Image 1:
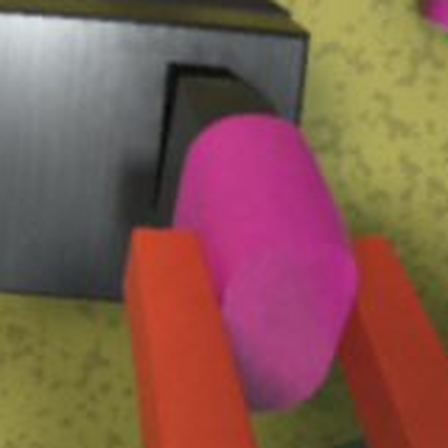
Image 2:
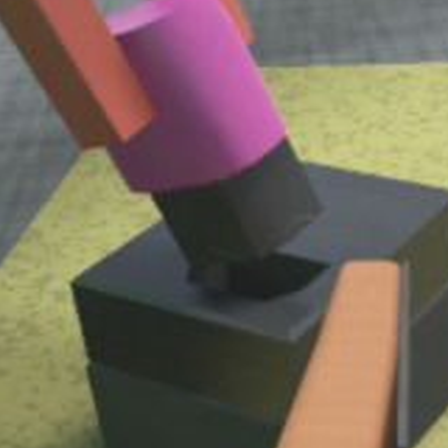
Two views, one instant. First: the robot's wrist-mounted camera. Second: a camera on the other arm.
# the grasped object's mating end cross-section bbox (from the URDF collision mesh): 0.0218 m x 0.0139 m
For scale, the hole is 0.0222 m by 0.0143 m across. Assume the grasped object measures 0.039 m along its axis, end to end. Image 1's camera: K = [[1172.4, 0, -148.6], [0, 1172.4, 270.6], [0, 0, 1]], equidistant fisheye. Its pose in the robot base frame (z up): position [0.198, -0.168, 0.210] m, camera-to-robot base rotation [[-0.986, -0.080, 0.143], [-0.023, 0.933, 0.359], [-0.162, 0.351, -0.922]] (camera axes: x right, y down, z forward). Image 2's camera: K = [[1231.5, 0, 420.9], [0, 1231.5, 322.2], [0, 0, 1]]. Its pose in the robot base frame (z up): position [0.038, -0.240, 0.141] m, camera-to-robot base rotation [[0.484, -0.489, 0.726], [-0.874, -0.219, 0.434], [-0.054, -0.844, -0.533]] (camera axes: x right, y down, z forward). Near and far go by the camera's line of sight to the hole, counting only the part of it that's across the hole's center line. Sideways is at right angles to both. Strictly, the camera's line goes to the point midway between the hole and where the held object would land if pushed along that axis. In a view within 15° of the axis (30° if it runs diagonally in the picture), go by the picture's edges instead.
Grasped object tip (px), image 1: (215, 145)
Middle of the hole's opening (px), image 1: (208, 140)
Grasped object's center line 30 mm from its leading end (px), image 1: (263, 284)
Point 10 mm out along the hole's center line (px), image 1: (217, 158)
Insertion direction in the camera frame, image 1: [0.16, -0.35, 0.92]
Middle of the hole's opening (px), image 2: (250, 271)
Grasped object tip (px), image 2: (249, 240)
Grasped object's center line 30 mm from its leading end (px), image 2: (158, 70)
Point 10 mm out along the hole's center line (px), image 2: (242, 215)
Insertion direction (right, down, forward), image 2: [0.05, 0.84, 0.53]
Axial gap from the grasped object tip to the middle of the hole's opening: 6.0 mm
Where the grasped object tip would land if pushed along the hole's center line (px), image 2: (254, 272)
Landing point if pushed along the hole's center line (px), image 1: (209, 134)

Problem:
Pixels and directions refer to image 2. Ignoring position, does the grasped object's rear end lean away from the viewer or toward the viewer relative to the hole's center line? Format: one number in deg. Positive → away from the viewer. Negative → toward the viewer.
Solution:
7

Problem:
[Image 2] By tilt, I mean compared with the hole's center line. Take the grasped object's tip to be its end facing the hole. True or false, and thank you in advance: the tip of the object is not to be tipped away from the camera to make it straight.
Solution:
False

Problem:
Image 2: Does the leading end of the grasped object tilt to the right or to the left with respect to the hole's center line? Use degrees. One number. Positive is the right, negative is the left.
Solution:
19

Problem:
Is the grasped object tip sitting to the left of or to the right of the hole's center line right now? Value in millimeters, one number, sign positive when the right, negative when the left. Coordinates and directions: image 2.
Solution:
0.6
